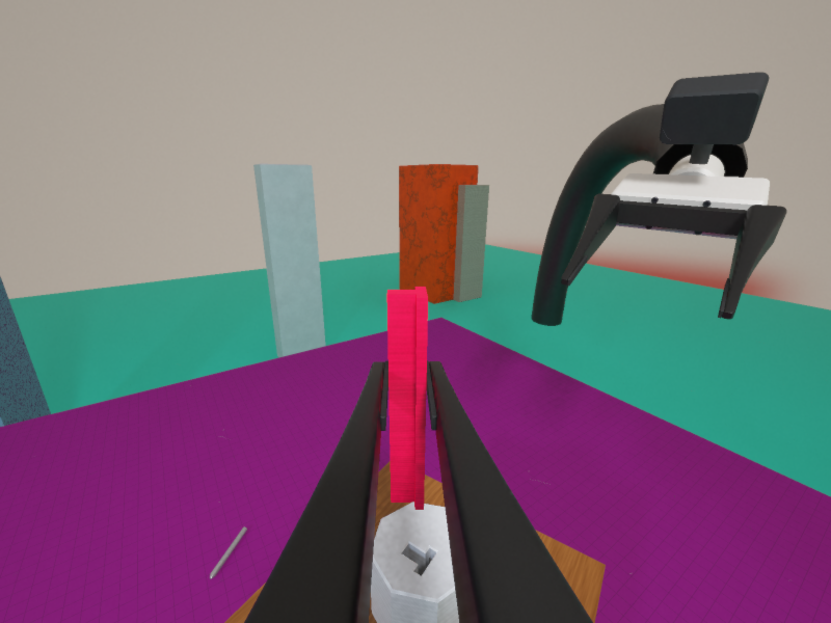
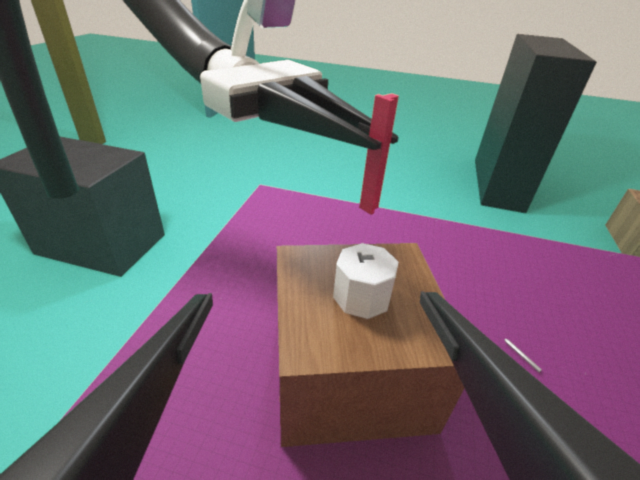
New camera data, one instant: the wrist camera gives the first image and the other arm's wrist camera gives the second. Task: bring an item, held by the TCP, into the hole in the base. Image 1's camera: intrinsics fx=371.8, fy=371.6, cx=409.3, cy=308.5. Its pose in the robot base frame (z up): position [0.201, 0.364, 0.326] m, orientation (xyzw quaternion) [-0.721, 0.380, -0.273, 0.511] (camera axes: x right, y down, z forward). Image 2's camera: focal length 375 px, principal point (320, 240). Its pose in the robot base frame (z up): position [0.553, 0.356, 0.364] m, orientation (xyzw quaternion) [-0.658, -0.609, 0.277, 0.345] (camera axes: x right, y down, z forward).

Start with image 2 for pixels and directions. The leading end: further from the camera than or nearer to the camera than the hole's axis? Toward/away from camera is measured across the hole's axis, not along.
Further
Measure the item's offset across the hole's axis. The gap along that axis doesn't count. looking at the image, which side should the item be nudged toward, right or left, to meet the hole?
right
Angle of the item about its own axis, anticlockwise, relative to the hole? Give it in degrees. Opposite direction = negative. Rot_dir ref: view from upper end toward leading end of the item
36
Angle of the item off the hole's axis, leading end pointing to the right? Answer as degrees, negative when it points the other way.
0
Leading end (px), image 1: (407, 496)
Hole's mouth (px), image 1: (416, 554)
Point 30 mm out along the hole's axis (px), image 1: (417, 506)
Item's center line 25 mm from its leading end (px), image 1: (407, 447)
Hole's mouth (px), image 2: (366, 257)
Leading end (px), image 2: (370, 208)
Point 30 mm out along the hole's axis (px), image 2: (370, 229)
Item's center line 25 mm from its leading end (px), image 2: (375, 181)
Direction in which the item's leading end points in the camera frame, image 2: [-0.06, 0.79, 0.61]
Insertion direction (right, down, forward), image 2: [-0.06, 0.79, 0.61]
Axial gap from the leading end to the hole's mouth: 4.39 cm
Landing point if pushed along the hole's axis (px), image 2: (363, 250)
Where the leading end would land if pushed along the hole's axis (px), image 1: (406, 570)
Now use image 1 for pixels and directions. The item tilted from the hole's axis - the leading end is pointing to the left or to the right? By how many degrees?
0°
